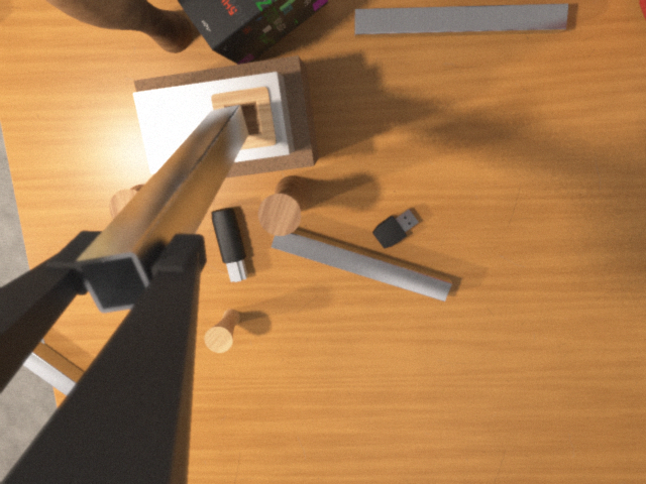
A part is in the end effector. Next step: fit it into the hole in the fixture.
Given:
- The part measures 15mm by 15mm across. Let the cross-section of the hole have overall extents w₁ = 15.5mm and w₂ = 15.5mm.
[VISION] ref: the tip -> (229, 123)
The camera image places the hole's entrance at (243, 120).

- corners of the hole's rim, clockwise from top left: (225, 106), (256, 102), (261, 133), (231, 137)
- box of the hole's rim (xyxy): [225, 102, 261, 137]
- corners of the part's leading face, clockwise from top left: (208, 110), (240, 104), (249, 136), (218, 142)
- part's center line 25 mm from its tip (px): (217, 140)
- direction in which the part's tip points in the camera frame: [0.03, -0.50, 0.87]
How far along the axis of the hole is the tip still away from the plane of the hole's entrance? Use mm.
Hard to tell from nearly end-on: roughly 0 to 26 mm. A look from the side would settle it.
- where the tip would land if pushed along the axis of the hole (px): (238, 123)
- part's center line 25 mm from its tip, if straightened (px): (215, 123)
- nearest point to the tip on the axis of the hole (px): (234, 119)
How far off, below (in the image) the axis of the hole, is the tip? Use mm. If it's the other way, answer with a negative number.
2
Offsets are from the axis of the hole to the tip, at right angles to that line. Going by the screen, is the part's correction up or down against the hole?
The correction is up on the screen.
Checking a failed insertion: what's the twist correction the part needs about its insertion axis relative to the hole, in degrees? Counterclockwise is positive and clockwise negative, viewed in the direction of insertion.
-3.1°
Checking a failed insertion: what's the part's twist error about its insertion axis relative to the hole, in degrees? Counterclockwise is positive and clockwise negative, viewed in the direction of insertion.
3.1°
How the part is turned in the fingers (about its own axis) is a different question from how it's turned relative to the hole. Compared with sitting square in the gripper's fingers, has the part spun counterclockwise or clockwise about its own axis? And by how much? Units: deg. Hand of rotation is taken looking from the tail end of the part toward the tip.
12.3° counterclockwise
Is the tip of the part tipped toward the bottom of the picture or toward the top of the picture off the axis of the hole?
up
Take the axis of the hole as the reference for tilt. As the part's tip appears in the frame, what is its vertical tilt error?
Tip tilted up
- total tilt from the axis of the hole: 15.9°
